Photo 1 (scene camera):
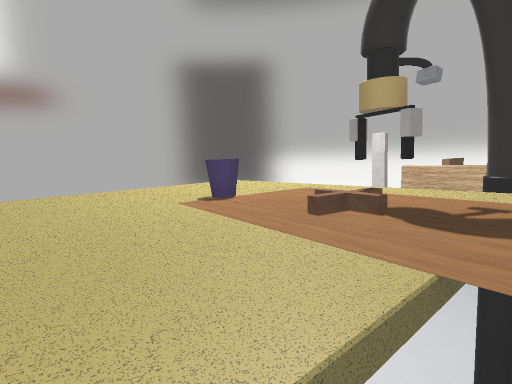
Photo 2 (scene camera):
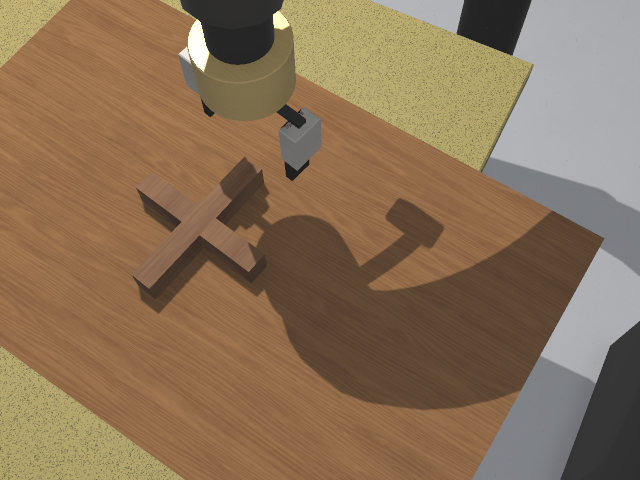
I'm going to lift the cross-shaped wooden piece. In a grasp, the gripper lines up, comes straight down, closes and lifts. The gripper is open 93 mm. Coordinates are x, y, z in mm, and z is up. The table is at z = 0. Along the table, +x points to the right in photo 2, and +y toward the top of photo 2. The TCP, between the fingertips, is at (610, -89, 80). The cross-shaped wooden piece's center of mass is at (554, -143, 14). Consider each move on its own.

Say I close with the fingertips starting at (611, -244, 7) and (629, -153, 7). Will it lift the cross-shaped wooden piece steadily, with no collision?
No.

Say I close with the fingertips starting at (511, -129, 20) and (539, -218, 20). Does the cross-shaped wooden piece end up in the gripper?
No.

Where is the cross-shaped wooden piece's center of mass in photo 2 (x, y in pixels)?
(201, 226)

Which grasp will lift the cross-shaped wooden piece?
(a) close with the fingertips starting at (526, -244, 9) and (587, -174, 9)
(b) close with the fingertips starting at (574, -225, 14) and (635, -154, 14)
(b)

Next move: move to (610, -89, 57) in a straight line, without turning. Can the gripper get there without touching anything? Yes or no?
Yes

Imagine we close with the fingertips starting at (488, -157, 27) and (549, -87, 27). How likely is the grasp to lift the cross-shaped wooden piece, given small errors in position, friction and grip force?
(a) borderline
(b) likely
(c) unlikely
a
